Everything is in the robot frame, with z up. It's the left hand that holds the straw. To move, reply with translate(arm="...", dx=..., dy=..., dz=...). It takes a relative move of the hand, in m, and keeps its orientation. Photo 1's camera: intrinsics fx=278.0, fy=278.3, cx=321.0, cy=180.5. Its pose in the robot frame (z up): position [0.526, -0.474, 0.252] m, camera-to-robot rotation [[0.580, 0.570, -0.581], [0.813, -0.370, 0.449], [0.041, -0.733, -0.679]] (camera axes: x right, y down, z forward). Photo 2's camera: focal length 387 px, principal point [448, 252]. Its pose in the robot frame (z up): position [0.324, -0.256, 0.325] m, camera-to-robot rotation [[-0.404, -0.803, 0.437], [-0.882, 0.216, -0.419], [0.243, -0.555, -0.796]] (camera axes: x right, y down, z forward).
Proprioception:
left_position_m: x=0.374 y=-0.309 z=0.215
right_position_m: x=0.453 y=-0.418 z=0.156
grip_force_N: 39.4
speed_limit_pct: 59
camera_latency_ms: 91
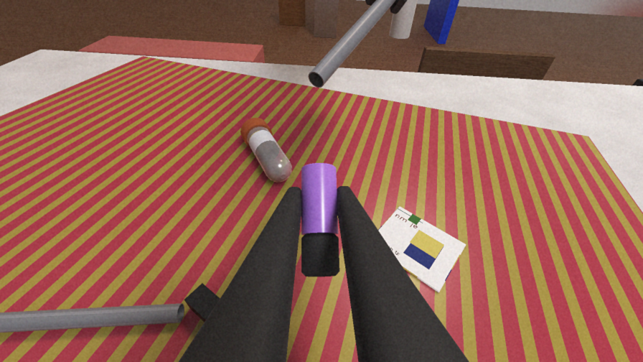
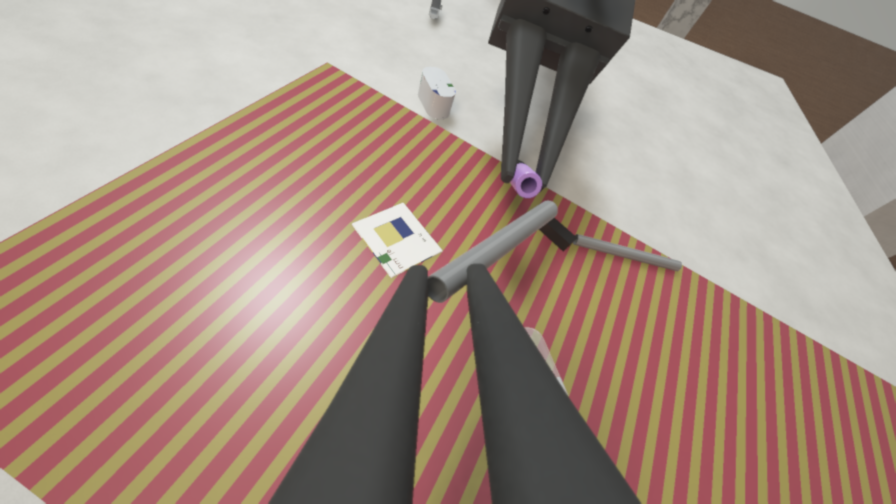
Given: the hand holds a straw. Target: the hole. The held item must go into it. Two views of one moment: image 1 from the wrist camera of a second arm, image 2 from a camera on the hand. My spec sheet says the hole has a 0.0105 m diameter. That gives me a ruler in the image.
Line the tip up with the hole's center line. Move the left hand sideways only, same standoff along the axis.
translate(arm="left", dx=0.001, dy=0.000, dz=0.001)
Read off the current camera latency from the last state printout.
91 ms
